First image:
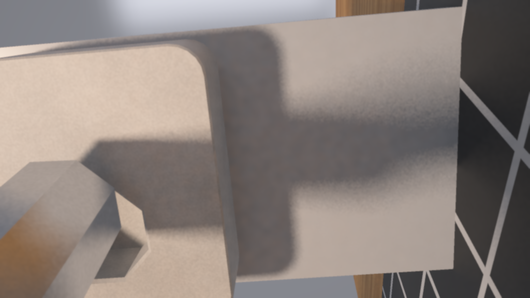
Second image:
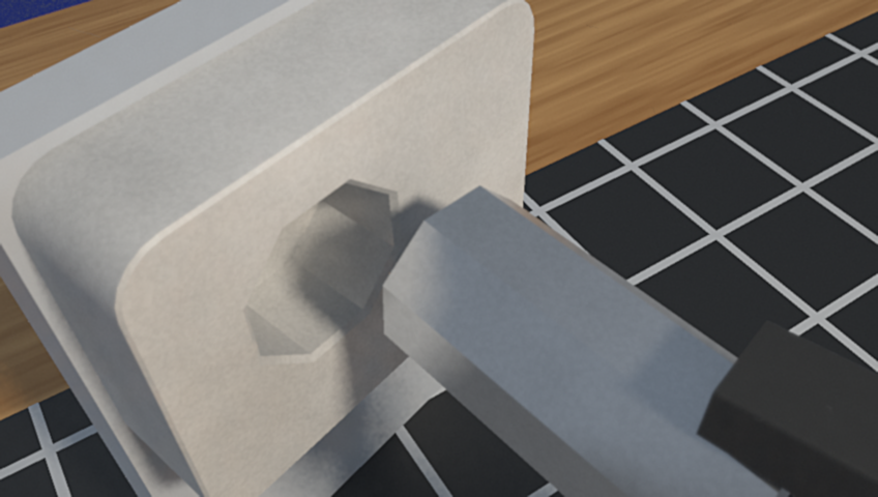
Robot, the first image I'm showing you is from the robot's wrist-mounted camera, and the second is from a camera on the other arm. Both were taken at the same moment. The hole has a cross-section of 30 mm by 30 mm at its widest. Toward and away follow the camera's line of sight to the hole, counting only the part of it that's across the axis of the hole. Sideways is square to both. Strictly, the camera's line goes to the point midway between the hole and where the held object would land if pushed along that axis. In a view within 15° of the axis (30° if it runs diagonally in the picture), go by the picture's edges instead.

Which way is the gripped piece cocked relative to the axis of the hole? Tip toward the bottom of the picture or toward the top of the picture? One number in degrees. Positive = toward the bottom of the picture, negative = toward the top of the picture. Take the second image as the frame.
-6
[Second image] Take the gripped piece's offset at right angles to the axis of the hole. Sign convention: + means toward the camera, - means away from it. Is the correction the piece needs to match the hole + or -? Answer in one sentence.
The correction is +.
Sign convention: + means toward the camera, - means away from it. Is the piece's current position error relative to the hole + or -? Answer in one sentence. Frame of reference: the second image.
The error is -.
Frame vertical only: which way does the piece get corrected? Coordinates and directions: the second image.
Toward the bottom
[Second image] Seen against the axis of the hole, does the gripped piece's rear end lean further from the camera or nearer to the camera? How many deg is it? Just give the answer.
nearer, 1 deg
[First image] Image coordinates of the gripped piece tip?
(64, 210)
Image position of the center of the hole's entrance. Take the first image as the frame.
(93, 235)
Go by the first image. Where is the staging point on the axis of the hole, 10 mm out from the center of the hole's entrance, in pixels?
(79, 252)
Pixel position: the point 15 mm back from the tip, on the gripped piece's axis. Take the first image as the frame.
(37, 243)
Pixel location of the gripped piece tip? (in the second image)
(449, 265)
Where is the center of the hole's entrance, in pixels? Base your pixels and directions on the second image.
(330, 276)
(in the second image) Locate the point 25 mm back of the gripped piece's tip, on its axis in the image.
(569, 361)
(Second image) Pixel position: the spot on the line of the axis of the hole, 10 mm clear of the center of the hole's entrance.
(376, 308)
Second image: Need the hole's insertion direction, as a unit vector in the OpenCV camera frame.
[-0.75, -0.46, 0.47]
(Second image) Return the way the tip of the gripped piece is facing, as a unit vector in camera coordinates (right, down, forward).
[-0.69, -0.54, 0.49]
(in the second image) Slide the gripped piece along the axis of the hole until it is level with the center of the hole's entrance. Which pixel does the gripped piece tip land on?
(390, 228)
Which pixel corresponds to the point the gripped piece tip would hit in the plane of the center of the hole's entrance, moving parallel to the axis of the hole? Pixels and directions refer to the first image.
(84, 191)
